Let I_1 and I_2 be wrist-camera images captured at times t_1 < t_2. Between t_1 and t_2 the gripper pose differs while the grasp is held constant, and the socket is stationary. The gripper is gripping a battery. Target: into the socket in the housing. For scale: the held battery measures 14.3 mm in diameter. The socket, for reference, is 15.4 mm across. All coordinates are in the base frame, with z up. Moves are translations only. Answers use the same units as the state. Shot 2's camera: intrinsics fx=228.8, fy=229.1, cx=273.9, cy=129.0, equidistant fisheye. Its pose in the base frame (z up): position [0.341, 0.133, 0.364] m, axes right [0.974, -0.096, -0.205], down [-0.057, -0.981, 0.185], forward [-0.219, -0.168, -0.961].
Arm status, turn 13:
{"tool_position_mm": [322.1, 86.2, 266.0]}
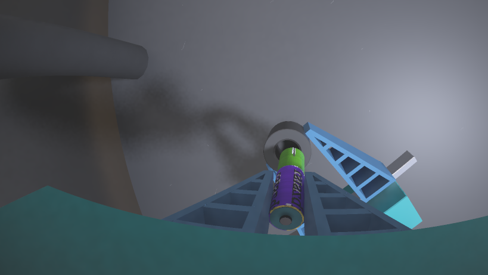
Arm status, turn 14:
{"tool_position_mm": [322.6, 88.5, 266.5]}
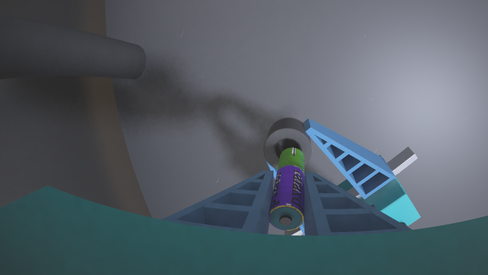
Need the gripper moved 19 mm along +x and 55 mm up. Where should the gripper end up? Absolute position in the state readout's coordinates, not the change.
[341.6, 88.5, 321.5]

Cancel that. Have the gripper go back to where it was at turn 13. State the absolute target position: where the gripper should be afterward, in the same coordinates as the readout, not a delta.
[322.1, 86.2, 266.0]
